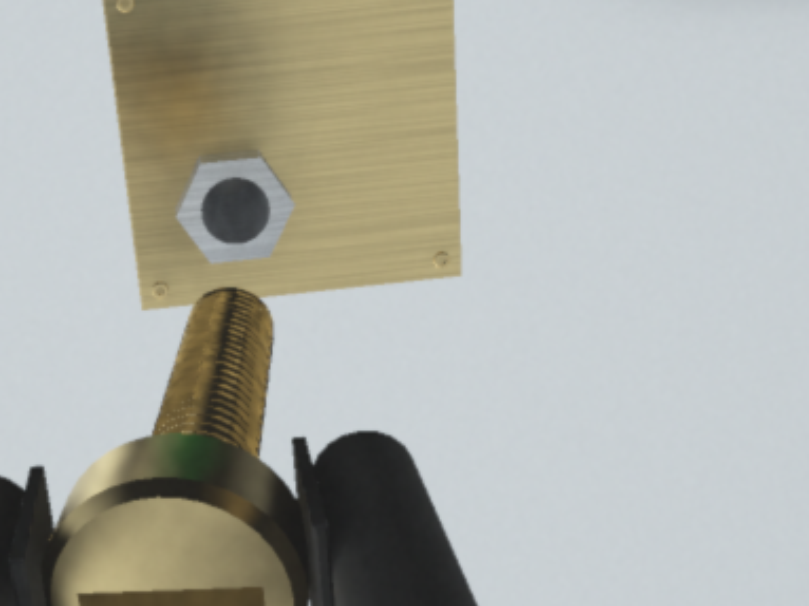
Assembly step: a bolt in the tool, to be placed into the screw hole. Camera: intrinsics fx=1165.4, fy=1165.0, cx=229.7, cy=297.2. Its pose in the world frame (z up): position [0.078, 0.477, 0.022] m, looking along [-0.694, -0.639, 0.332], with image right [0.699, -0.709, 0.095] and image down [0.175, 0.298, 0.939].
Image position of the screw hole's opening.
(235,211)

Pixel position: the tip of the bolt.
(231,326)

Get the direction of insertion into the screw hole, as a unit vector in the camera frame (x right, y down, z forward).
[-0.05, -0.33, 0.94]

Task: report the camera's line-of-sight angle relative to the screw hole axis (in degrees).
15

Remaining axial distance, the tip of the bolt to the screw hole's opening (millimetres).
87 mm

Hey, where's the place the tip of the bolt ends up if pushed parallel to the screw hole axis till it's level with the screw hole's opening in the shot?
(212,203)

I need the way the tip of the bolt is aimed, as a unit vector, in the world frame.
[-0.65, -0.76, 0.00]

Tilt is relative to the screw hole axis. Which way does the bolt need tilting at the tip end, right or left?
Left

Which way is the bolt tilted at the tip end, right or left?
Right

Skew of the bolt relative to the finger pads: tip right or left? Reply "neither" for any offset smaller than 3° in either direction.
right

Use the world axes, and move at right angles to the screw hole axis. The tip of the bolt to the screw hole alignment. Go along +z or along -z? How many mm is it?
3 mm +z

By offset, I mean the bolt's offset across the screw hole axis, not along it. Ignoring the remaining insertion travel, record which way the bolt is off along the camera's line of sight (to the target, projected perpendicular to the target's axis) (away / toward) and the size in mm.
Toward, 3 mm

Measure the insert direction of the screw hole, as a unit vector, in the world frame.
[-0.75, -0.66, 0.00]
